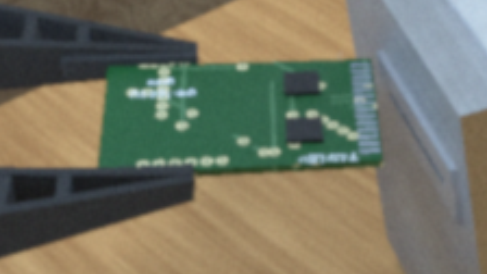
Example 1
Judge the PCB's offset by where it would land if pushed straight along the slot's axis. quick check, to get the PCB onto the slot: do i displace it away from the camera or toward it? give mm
toward the camera, 8.4 mm
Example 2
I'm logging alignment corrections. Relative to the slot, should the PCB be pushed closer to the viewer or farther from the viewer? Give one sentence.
It should be pushed closer to the viewer.
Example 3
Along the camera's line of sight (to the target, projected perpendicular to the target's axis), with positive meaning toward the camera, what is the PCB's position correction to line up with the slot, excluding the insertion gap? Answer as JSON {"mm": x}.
{"mm": 8.4}
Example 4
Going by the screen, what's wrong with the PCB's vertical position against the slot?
It's high
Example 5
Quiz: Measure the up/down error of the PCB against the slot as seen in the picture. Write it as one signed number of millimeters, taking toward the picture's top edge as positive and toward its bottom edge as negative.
+6.4 mm
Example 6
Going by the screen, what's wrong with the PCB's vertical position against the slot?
It's high
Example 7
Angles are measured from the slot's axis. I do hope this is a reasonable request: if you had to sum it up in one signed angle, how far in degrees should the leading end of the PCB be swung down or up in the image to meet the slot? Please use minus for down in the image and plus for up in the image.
+14°
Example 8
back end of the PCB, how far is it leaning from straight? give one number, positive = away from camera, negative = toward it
+6°
